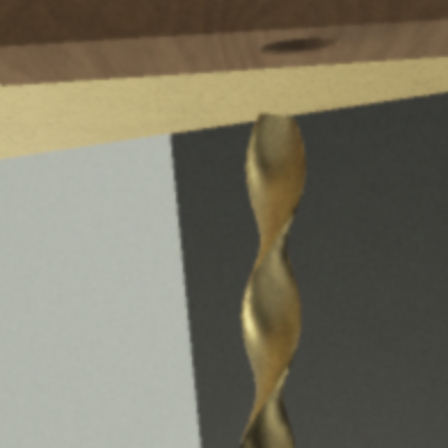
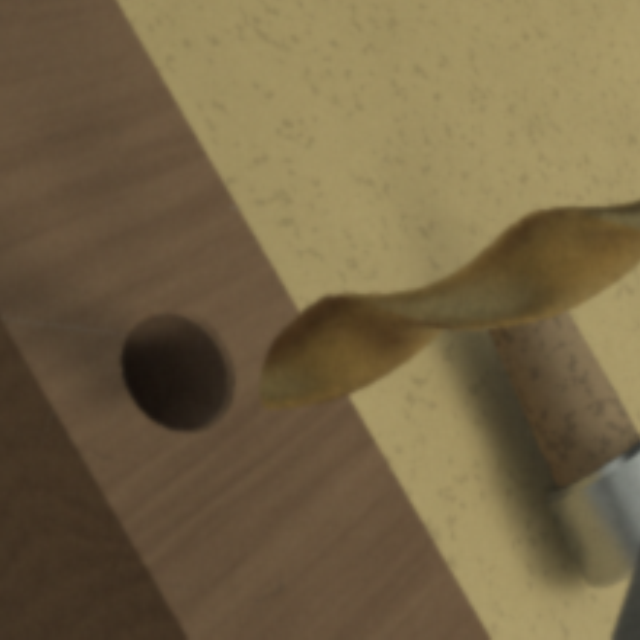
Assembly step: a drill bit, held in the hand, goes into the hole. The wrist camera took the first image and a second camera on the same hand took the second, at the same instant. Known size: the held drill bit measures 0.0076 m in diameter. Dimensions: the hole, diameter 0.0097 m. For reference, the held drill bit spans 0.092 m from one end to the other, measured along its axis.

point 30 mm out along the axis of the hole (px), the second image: (472, 196)

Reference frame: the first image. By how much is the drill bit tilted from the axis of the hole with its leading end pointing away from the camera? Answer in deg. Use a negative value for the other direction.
1
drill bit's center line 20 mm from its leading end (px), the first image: (273, 275)
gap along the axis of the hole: 8.8 mm
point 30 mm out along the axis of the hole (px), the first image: (323, 281)
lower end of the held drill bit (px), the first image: (277, 117)
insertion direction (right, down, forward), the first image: [-0.09, -1.00, -0.03]
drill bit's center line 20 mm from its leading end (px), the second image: (497, 281)

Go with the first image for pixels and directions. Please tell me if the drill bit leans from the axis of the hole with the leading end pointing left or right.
right
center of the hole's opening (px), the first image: (301, 46)

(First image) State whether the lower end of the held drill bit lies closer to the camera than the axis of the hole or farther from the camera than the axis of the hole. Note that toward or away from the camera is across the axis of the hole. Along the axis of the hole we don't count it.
closer

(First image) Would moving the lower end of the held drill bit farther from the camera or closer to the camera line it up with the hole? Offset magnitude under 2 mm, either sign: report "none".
none
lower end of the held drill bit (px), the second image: (281, 366)
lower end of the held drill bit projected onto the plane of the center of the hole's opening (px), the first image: (271, 47)
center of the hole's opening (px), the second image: (179, 368)
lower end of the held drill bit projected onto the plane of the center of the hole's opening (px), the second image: (198, 414)

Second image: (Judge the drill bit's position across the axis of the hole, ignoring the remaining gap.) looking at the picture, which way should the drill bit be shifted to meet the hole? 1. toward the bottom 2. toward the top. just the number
2

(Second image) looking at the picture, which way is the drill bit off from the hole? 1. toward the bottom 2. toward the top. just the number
1
